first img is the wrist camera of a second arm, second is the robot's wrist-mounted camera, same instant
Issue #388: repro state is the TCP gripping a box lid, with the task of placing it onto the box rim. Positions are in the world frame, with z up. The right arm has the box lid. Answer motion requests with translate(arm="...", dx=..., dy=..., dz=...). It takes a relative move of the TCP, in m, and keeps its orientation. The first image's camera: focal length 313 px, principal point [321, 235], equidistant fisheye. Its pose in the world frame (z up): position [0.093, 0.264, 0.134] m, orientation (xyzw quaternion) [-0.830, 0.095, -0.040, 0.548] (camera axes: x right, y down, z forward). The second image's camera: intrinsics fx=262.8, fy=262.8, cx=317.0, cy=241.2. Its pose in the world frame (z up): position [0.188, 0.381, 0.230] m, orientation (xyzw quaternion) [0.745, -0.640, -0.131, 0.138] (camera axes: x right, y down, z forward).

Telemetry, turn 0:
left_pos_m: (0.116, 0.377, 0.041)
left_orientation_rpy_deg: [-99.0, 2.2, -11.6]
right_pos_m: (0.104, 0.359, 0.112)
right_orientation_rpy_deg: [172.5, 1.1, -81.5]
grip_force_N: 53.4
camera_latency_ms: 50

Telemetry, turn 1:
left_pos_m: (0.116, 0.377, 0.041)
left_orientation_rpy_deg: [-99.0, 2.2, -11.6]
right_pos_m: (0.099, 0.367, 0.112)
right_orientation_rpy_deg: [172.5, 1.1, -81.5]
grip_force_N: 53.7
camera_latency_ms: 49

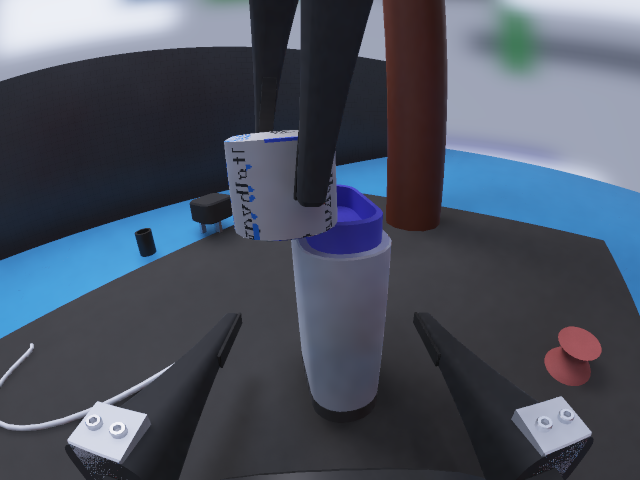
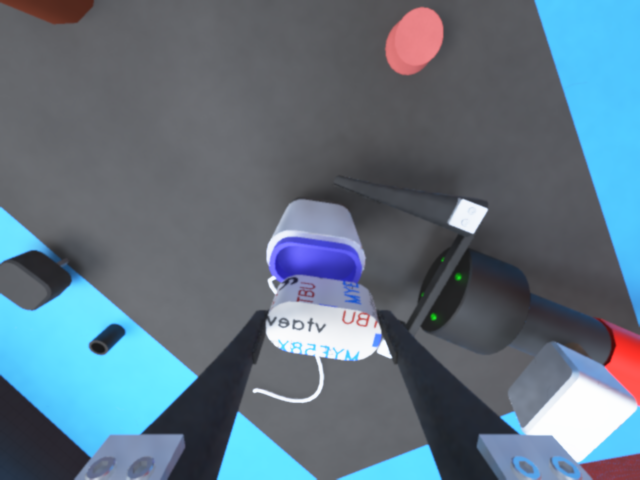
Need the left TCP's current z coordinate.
0.041

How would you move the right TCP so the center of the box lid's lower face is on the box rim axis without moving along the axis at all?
translate(arm="right", dx=0.021, dy=0.008, dz=0.000)

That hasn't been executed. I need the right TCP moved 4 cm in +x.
translate(arm="right", dx=0.040, dy=0.000, dz=0.000)
